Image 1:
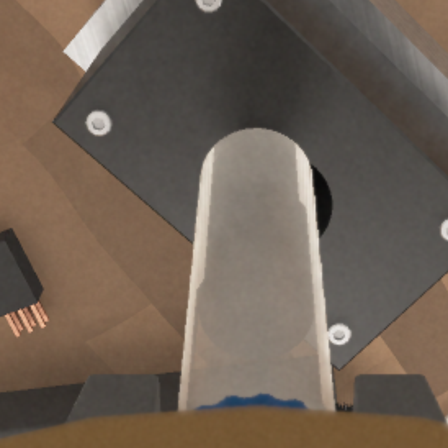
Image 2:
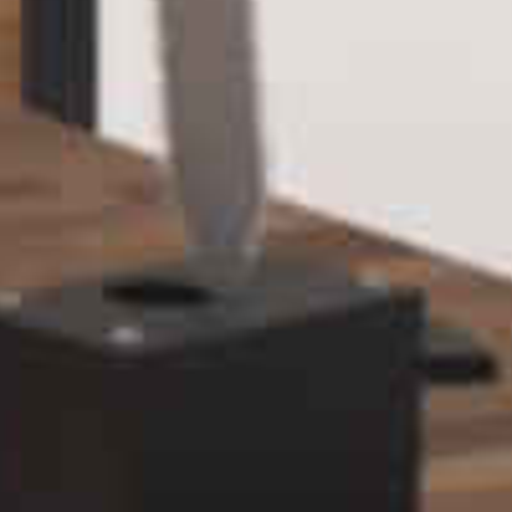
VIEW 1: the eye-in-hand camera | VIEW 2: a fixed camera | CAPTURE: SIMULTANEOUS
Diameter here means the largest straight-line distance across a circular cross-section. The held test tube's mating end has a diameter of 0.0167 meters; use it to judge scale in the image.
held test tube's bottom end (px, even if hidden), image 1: (256, 143)
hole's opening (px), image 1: (278, 205)
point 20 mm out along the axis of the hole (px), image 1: (274, 252)
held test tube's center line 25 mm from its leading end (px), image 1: (256, 210)
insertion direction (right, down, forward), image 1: [0.04, -0.47, 0.88]
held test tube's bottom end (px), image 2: (225, 289)
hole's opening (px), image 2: (157, 294)
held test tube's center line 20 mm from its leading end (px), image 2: (216, 165)
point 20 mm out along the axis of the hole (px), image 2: (158, 168)
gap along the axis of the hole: 0.3 mm
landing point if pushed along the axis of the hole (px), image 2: (225, 291)
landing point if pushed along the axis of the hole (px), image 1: (256, 143)

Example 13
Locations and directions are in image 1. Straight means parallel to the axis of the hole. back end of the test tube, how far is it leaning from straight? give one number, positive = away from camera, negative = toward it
+4°

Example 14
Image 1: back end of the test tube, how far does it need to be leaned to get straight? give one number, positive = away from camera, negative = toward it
-4°

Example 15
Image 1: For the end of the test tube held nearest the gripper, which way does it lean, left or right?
right

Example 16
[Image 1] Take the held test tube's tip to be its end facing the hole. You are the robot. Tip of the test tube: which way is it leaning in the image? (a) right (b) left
b

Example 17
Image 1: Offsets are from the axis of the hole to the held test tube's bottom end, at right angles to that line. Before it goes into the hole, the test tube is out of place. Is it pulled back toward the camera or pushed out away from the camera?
Pulled back
